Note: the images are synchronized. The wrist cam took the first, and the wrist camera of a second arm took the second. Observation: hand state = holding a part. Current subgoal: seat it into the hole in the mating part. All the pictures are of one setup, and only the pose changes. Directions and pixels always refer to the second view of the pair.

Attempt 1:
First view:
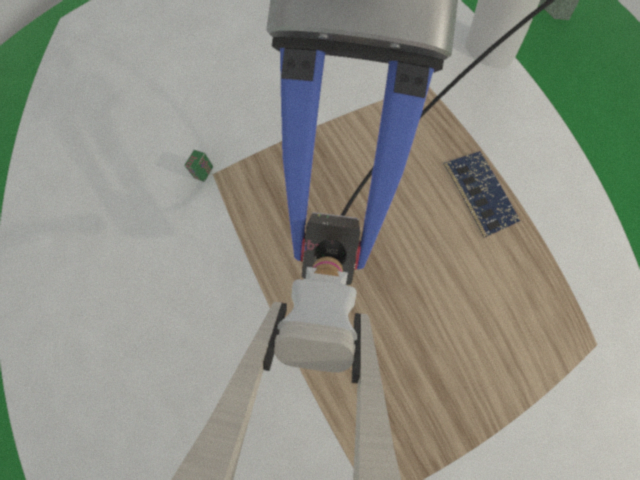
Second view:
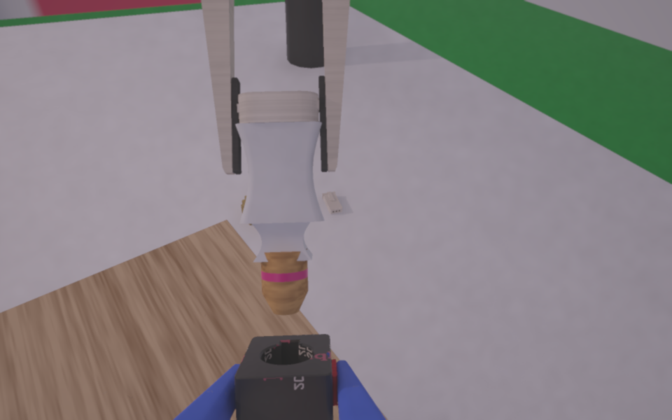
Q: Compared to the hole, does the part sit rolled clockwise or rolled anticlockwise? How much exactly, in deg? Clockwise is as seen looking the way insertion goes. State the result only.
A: 0 deg
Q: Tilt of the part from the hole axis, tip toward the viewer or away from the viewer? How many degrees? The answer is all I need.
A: 0 deg

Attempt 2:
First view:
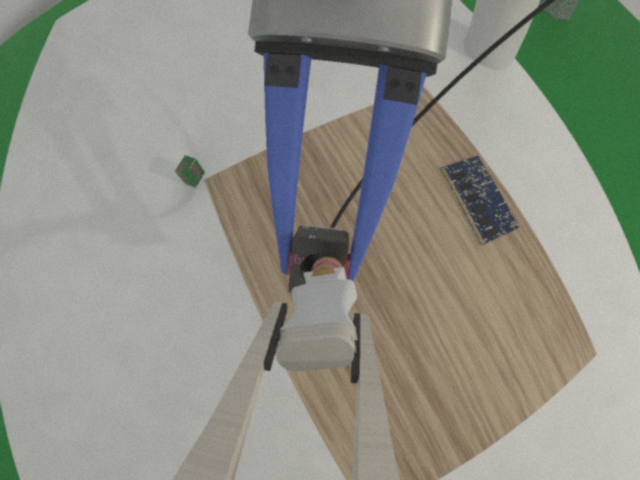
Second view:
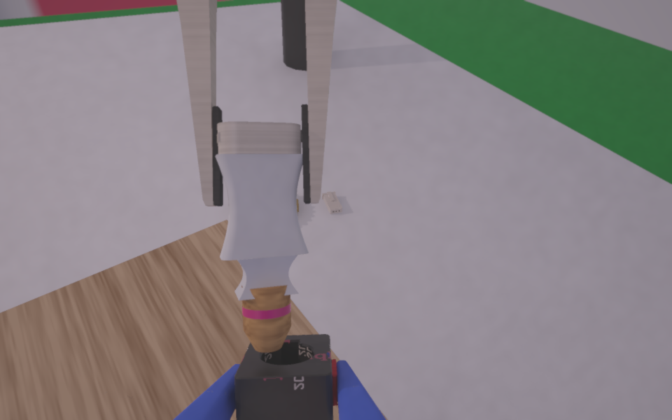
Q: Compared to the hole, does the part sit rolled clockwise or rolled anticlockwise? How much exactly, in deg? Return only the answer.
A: anticlockwise, 18 deg
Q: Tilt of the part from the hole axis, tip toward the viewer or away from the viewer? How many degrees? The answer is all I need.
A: 0 deg

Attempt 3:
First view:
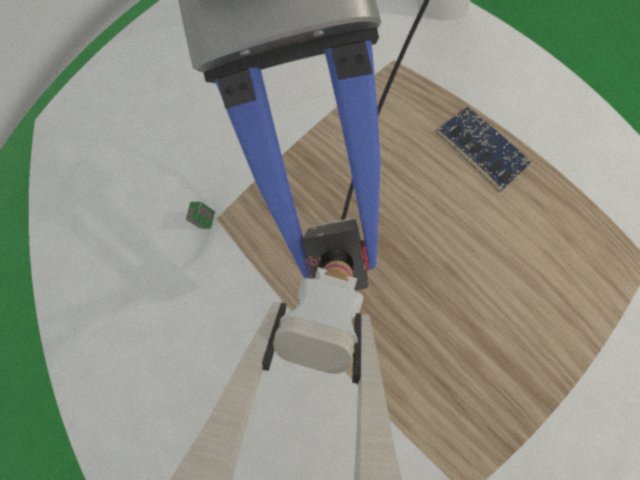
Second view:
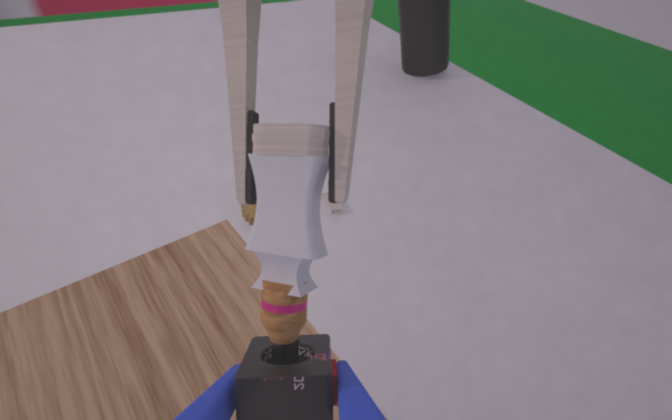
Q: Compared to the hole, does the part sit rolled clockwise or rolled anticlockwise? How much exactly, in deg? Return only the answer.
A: clockwise, 26 deg
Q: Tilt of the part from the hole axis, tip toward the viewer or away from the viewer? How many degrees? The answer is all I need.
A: away, 4 deg

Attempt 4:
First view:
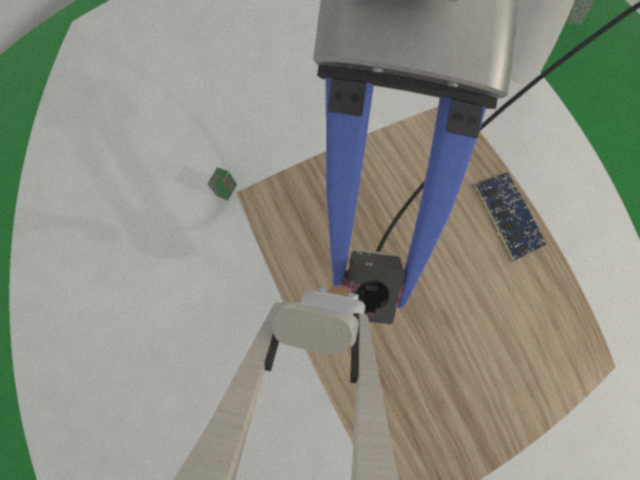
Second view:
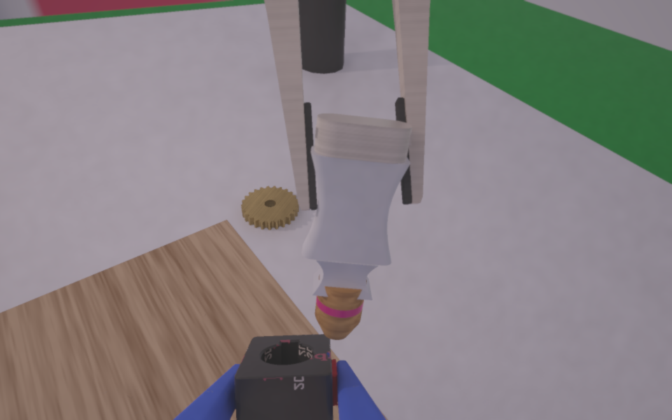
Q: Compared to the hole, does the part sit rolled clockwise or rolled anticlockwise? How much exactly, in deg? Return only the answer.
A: 0 deg
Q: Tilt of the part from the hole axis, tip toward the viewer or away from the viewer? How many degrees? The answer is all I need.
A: away, 20 deg

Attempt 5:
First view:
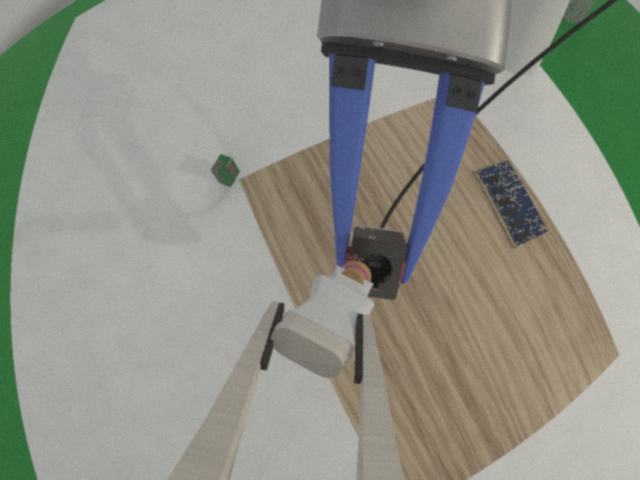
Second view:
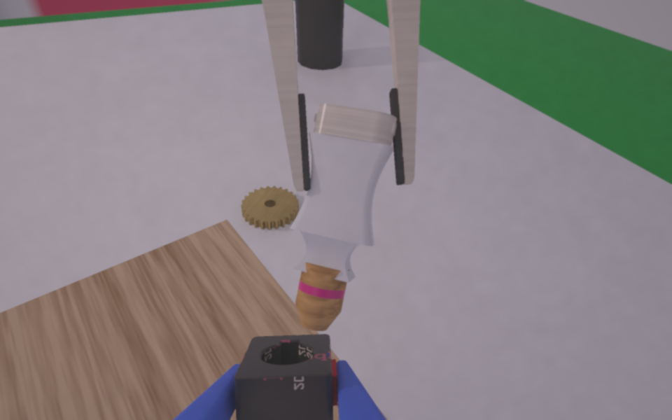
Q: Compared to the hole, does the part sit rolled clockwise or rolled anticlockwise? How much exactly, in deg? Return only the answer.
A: clockwise, 14 deg
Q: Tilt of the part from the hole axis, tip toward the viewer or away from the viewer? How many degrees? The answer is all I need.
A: 0 deg

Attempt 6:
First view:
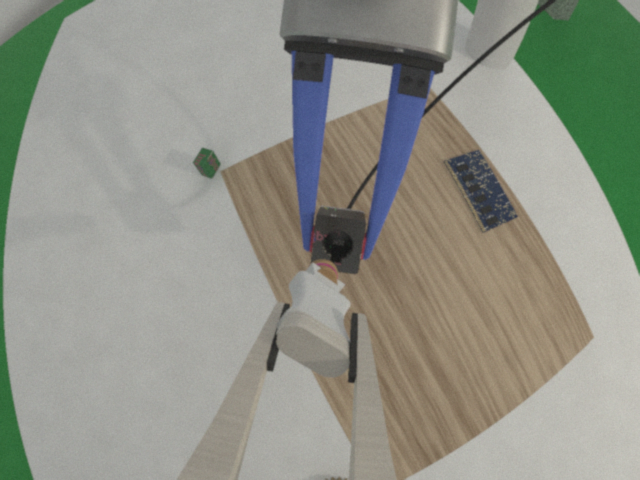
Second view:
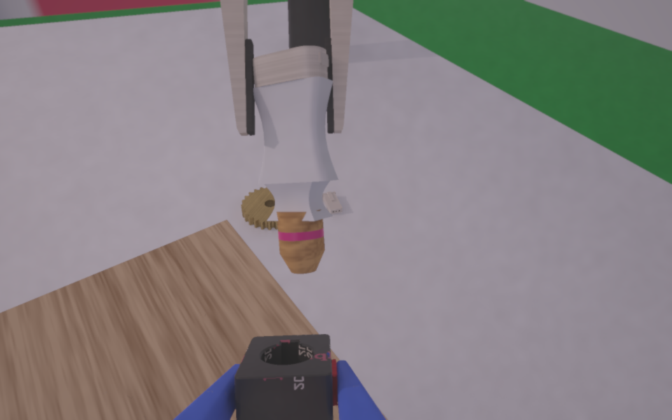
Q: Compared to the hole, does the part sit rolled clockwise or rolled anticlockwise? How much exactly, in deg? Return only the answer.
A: clockwise, 30 deg
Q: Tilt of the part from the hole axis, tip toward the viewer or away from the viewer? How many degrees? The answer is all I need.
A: away, 2 deg
